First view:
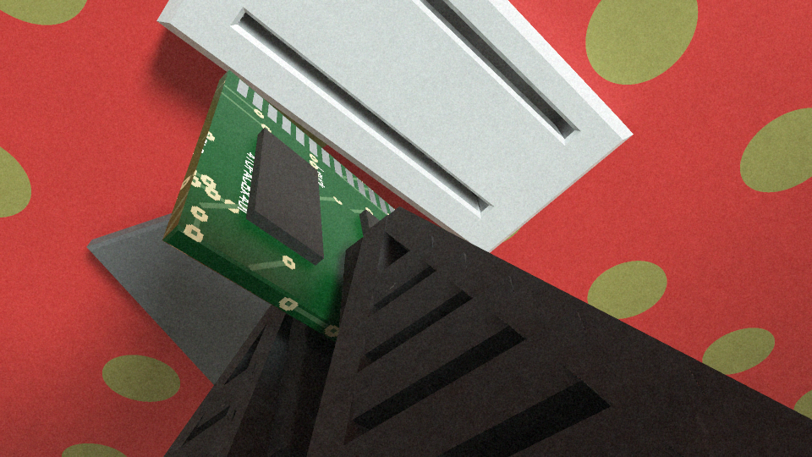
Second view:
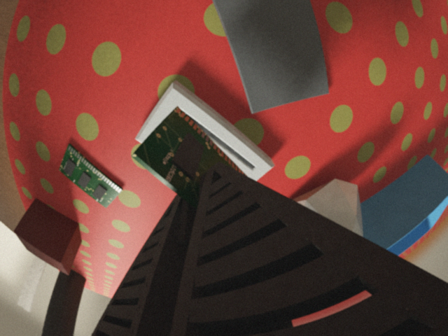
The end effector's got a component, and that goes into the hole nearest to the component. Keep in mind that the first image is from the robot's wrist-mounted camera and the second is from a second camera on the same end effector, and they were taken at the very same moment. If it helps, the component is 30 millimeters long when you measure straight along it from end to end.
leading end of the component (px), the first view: (375, 199)
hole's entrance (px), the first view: (378, 127)
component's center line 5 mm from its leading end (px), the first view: (379, 220)
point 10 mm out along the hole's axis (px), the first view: (378, 158)
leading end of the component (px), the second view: (221, 152)
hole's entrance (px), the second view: (219, 141)
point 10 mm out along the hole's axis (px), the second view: (220, 152)
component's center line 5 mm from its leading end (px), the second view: (220, 159)
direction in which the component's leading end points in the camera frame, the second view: [0.08, -0.60, 0.80]
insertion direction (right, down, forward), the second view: [-0.05, -0.58, 0.81]
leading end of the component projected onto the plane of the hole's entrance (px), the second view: (220, 135)
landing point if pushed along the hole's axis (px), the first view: (375, 146)
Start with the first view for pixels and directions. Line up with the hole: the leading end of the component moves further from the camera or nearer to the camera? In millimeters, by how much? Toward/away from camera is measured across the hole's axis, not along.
nearer, 3 mm
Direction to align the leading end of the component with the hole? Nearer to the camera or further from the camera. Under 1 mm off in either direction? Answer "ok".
nearer
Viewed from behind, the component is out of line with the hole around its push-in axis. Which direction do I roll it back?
Counterclockwise
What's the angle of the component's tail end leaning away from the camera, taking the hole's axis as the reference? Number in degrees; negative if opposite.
-1
